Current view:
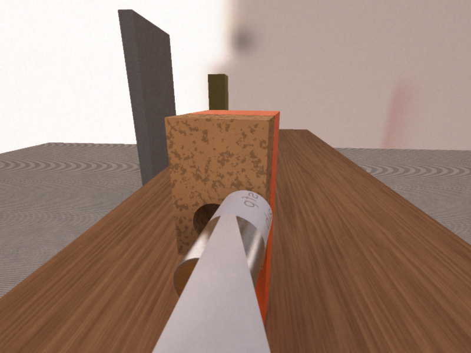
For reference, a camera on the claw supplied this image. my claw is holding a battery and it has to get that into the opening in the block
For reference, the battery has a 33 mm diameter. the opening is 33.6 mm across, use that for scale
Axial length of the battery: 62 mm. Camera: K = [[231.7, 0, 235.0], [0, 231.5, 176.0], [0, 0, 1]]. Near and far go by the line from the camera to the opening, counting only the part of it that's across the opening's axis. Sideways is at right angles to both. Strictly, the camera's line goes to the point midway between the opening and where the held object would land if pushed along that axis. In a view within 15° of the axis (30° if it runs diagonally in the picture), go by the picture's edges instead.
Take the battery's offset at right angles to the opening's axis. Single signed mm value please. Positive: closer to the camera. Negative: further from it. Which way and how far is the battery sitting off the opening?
21.1

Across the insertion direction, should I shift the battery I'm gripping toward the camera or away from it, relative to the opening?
I should shift it away from the camera.

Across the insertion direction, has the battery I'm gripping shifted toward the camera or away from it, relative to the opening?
It has shifted toward the camera.

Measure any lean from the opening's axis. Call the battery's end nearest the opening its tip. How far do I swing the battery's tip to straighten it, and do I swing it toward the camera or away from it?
3°, away from the camera

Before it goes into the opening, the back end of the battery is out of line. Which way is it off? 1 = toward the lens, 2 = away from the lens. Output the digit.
2

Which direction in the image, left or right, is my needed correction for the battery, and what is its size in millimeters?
Left, 13.5 mm
